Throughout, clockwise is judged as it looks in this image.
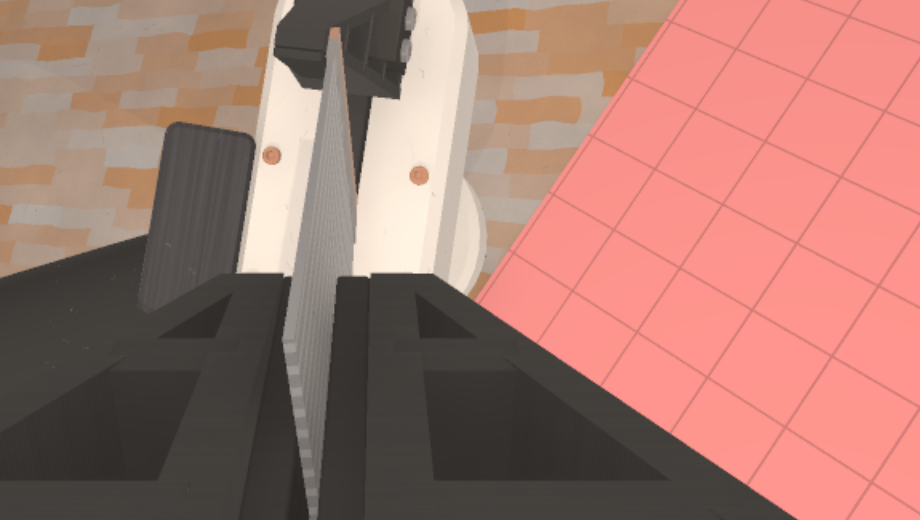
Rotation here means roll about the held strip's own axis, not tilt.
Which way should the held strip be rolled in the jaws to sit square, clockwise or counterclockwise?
clockwise
